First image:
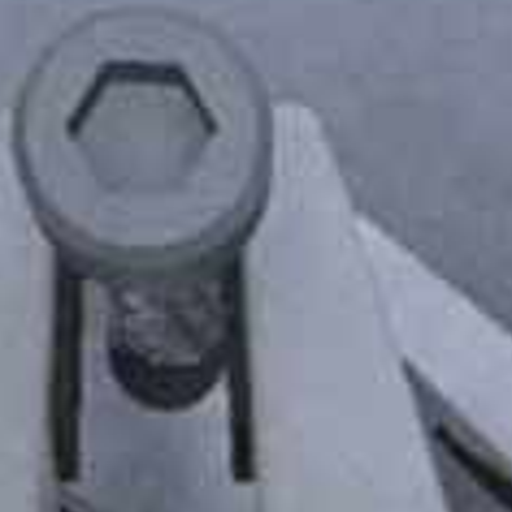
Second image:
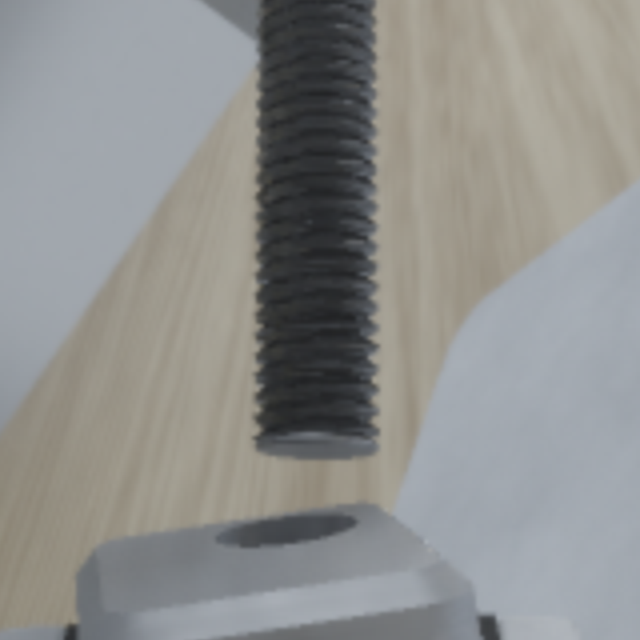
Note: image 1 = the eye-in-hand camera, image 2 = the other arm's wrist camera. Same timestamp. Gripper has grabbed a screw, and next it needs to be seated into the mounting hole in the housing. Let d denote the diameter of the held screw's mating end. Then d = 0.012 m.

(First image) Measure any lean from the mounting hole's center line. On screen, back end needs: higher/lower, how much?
Lower, 17°
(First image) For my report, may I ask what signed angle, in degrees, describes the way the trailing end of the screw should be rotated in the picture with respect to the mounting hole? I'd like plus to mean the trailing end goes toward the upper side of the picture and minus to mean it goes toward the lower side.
-17°
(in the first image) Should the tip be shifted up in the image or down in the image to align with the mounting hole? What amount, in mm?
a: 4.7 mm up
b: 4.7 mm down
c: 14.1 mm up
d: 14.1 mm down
b
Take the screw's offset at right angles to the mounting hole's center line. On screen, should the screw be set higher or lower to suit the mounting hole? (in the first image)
lower
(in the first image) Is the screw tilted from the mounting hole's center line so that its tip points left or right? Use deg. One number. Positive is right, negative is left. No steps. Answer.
7
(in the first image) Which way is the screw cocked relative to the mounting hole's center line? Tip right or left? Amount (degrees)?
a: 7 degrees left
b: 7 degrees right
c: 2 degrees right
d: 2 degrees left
b
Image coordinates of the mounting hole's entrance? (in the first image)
(167, 346)
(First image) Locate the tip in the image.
(172, 306)
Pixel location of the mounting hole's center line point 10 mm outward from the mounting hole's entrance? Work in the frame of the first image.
(177, 361)
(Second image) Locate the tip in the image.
(316, 451)
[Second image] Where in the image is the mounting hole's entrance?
(286, 529)
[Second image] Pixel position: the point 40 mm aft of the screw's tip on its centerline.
(316, 43)
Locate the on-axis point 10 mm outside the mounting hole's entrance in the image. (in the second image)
(270, 418)
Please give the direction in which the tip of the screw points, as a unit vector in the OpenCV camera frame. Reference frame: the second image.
[-0.03, 0.95, -0.31]
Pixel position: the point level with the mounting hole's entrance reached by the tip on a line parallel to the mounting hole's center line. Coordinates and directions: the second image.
(325, 518)
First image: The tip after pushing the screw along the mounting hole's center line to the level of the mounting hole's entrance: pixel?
(166, 298)
